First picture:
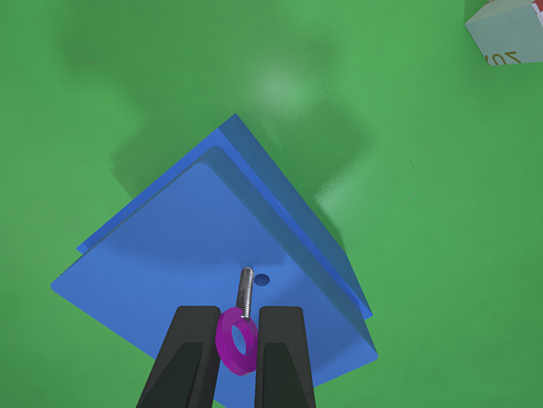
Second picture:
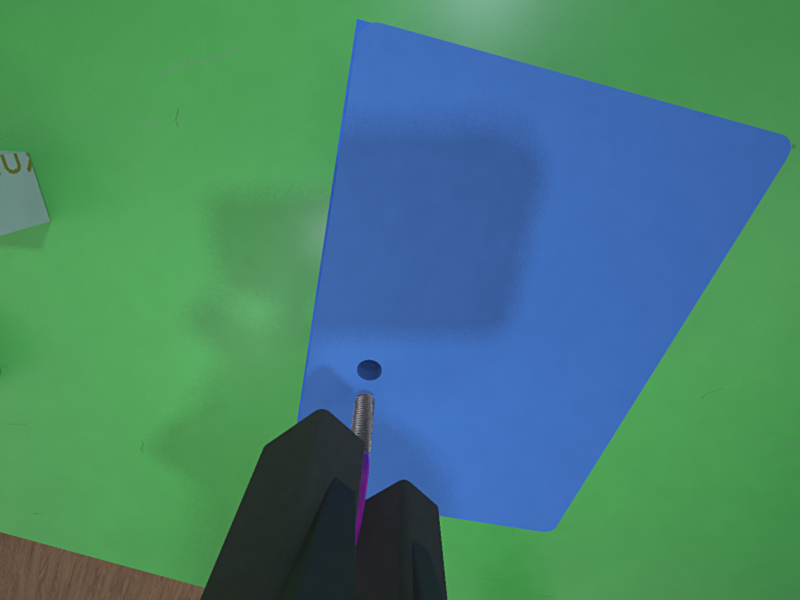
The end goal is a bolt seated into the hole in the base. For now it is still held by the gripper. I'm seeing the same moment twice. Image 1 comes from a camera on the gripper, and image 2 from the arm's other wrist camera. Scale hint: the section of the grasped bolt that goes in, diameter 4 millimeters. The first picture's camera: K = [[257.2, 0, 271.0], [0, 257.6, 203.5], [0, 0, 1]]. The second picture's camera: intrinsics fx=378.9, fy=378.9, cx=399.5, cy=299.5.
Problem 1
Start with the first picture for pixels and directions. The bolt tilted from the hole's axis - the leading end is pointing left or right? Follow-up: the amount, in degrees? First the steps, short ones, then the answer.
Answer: Leading end at (247, 272)
20 mm back along its center line: (240, 330)
If it were straight, that would be at (240, 330)
The difference has a component of 0.1 px left
At about 4.42 px/mm, that's 0.1 / 4.42 = 0.0 mm
Its rear end leans asin(0.0 / 20) = 0° that way
=> 0°

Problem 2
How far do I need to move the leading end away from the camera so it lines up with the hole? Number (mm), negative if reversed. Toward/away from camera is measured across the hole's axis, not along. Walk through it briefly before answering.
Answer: The first picture: leading end at (247, 272), hole at (261, 280)
The second picture: leading end at (365, 400), hole at (369, 370)
Let g be the gap along the axis, d the offset away from the first picture's camera, and s the offset to the right in the first picture
s ≈ -4.5 mm
In the first picture it looks -2.1 mm out along the axis: 0.66 g + 0.75 d + 0.03 s = -2.1
In the second picture it looks 6.0 mm out along the axis: 0.59 g - 0.54 d - 0.6 s = 6.0
Solving: g = 1.8 mm, d = -4.2 mm
=> 4.2
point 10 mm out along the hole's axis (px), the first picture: (260, 305)
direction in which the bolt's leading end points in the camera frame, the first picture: [0.00, -0.43, 0.90]
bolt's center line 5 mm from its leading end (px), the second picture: (363, 417)
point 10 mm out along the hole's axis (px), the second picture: (365, 404)
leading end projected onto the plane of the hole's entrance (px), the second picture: (365, 394)
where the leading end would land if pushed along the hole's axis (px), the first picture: (248, 268)
